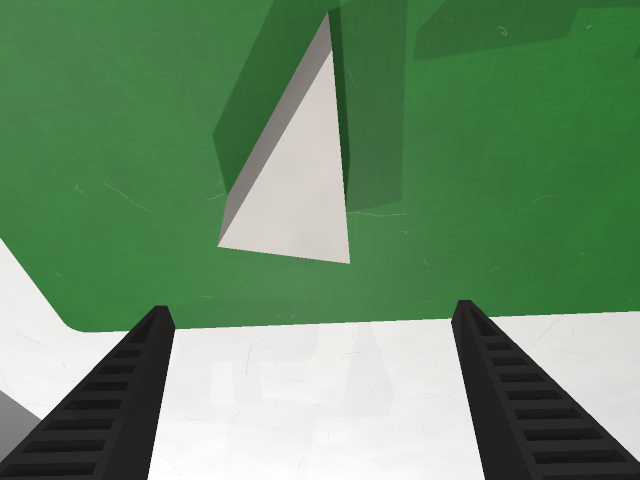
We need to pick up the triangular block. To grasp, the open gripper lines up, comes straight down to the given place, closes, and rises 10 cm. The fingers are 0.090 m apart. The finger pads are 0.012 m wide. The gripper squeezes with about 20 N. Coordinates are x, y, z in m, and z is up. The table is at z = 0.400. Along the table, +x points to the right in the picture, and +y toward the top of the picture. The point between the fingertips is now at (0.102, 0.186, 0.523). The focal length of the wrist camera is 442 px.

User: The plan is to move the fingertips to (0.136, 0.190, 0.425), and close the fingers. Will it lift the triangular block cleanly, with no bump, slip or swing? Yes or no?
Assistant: No

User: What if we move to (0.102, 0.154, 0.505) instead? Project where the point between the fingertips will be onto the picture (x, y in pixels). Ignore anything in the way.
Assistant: (313, 323)

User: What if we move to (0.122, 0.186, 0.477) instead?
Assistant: (363, 216)

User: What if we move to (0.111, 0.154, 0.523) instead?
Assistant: (337, 365)

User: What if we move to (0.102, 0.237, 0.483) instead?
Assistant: (310, 105)

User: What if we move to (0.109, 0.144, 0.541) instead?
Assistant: (334, 425)

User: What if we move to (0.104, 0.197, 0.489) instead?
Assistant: (317, 218)

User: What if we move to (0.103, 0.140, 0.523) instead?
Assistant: (316, 385)
